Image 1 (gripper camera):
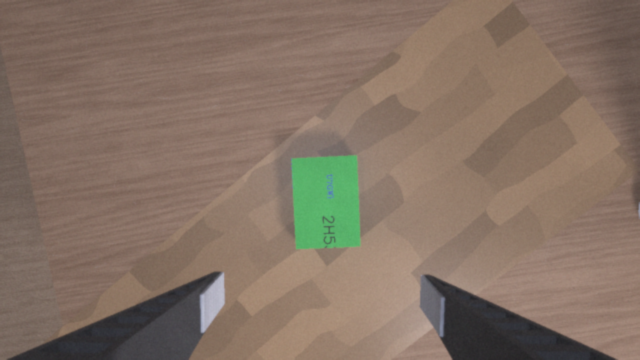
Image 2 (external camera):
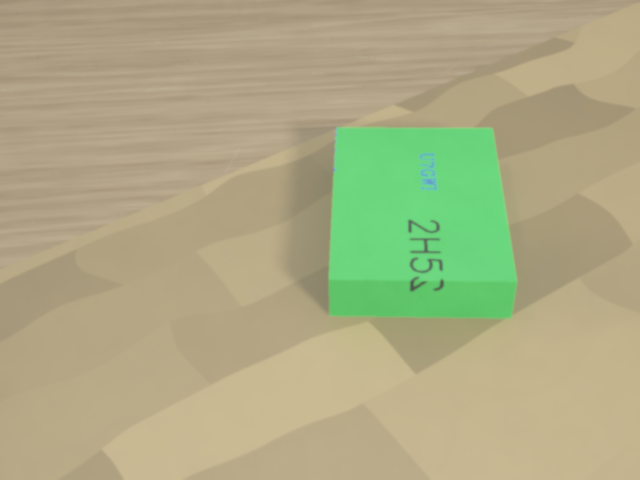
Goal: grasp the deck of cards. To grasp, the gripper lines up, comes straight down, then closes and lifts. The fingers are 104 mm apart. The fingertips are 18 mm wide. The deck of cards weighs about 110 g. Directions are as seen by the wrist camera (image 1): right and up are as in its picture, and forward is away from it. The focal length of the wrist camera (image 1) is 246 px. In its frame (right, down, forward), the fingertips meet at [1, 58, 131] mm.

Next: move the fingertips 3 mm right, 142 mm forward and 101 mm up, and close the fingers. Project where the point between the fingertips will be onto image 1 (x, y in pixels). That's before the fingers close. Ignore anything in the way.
[323, 141]

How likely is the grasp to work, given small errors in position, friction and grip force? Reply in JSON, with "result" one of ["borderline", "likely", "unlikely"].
{"result": "unlikely"}

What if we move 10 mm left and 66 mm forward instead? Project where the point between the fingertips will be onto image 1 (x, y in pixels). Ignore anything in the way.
[308, 252]

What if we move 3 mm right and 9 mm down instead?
[328, 305]

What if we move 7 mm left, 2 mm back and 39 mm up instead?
[308, 216]

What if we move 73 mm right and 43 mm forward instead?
[424, 262]
